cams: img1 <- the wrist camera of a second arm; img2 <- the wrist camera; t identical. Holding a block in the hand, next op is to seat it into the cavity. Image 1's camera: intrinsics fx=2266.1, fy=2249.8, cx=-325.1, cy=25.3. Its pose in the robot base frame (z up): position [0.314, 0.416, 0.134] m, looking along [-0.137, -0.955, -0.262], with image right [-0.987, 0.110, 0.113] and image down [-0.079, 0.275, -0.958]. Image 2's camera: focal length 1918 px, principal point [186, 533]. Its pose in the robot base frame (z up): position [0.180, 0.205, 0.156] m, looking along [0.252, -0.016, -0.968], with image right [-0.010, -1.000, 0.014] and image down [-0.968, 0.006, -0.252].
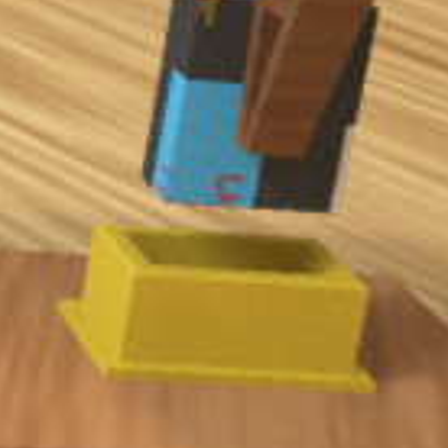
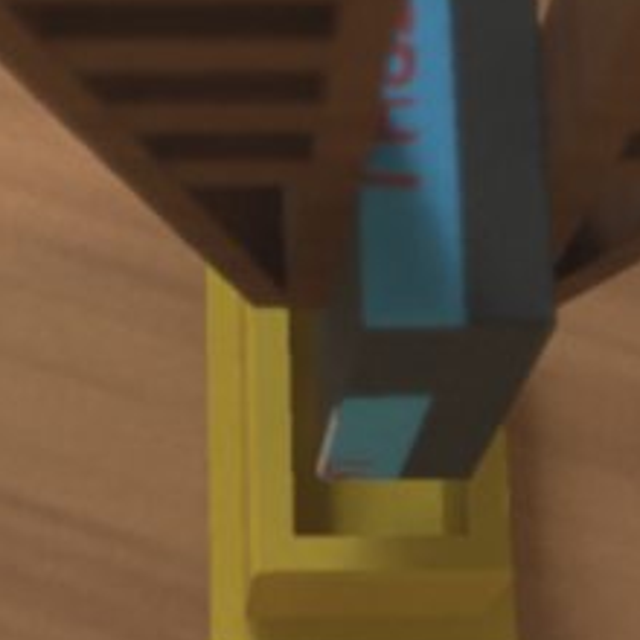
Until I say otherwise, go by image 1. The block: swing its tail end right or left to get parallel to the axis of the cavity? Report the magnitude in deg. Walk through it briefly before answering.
Leading end at [238, 196]
10 mm back along its center line: [254, 110]
If it were straight, that would be at [254, 110]
The difference has a component of 0.0 px left
At about 9.57 px/mm, that's 0.0 / 9.57 = 0.0 mm
Its tail end leans asin(0.0 / 10) = 0° that way
Final answer: 0 degrees
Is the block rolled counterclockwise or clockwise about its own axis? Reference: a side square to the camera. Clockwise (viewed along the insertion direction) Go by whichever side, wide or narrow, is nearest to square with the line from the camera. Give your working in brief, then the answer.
Across its leading end, its midline runs from [151, 190] to [323, 202]
Square to the camera, that would run from [147, 178] to [330, 214]
So it's rolled about 23° counterclockwise
Final answer: counterclockwise
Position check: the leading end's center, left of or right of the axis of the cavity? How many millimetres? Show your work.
Leading end at [238, 196], cavity at [230, 253]
Gap along the axis ≈ 6.7 mm
Pushed straight in, it lands at [227, 253]
Its miss has a component of 3.0 px left
Scale that way ≈ 9.4 px/mm
Offset = 3.0 / 9.4 = 0.3 mm
Final answer: 0.3 mm left
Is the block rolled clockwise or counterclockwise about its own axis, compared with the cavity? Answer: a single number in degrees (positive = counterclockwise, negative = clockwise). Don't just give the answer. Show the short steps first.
Across its leading end, its midline runs from [151, 190] to [323, 202]
Matched to the cavity, that would run from [151, 190] to [323, 202]
So it's rolled about 0°
Final answer: 0
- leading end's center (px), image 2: [387, 309]
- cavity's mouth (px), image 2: [374, 357]
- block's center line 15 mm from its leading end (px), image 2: [424, 193]
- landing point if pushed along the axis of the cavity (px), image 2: [374, 351]
